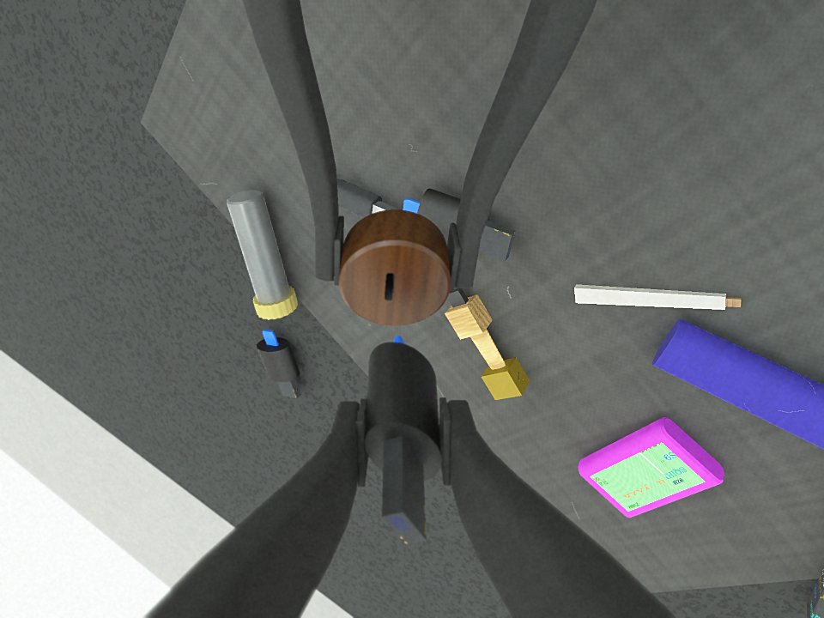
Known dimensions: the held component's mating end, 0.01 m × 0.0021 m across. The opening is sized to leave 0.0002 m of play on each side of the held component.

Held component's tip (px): (402, 345)
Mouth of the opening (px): (389, 287)
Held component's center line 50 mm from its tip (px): (404, 512)
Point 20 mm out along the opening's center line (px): (388, 337)

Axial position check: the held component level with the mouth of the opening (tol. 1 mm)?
No
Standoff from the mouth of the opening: 11.1 mm
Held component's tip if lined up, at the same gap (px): (389, 313)
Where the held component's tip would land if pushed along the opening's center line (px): (402, 317)
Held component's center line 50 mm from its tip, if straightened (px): (404, 512)

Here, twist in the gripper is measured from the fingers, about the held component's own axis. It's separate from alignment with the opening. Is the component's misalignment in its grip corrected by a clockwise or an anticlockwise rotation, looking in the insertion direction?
Clockwise

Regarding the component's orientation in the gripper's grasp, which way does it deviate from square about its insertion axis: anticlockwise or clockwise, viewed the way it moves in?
Anticlockwise

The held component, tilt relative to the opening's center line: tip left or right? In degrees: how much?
0.0°

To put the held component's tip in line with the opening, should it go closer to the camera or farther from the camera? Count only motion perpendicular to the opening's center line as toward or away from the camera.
Closer

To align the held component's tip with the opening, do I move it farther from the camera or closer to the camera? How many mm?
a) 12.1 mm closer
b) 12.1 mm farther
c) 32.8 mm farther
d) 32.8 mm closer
a

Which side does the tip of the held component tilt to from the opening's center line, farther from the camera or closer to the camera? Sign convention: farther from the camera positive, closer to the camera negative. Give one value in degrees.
0.0

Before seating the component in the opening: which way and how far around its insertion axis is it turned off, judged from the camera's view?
counterclockwise 26.7°

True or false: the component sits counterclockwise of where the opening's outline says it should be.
True.

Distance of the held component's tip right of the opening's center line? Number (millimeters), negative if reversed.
+3.8
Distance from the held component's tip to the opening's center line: 12.7 mm
